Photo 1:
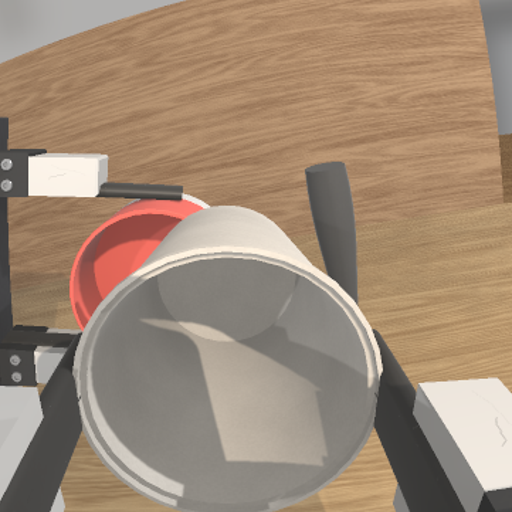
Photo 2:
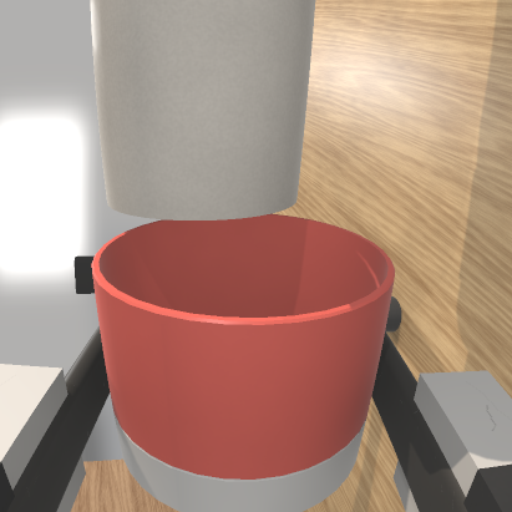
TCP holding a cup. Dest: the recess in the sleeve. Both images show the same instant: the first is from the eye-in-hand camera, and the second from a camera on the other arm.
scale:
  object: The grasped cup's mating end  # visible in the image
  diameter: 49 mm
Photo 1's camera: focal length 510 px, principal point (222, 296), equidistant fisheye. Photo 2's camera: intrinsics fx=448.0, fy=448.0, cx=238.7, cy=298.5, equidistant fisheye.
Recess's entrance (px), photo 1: (153, 296)
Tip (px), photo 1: (226, 276)
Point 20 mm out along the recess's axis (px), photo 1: (145, 316)
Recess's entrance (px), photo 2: (243, 249)
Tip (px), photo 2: (202, 195)
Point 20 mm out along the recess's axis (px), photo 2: (245, 154)
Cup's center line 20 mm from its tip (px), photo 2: (201, 118)
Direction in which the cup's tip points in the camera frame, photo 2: [-0.02, 0.90, 0.43]
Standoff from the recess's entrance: 5.9 mm
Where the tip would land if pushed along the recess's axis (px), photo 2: (202, 217)
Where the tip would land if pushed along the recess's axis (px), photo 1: (226, 272)
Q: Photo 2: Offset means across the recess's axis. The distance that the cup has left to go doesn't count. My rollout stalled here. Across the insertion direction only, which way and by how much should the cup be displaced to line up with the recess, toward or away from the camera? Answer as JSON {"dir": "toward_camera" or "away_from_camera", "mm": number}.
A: {"dir": "toward_camera", "mm": 26.0}
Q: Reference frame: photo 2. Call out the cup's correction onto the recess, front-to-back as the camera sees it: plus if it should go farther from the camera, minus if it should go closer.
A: -26.0 mm
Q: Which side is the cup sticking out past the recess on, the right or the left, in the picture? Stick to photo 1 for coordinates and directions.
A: right
